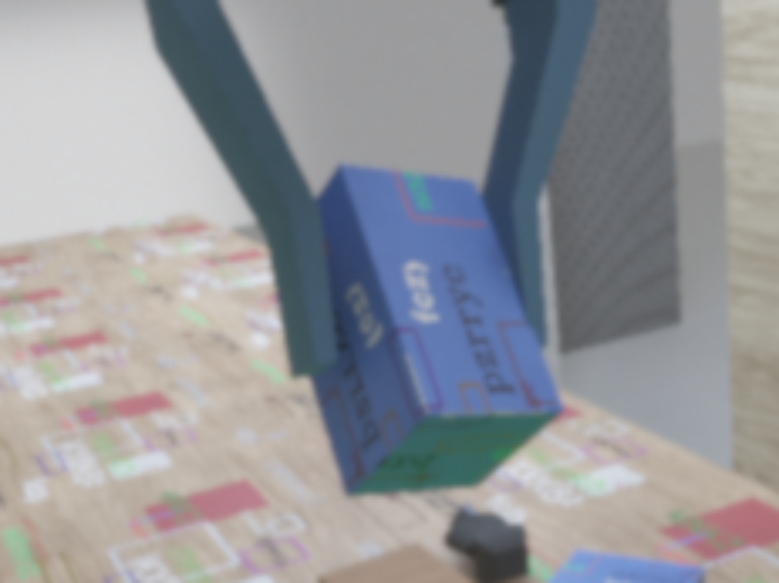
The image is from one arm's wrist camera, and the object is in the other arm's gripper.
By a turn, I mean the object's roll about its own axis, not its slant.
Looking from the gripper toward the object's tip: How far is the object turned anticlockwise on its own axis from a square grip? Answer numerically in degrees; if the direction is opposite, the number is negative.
16.2
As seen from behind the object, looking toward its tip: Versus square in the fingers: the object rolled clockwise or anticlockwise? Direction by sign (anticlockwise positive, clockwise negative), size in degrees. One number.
16.2
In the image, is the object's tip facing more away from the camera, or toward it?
Toward
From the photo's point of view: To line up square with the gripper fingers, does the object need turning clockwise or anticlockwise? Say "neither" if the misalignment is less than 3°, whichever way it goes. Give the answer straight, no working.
Anticlockwise
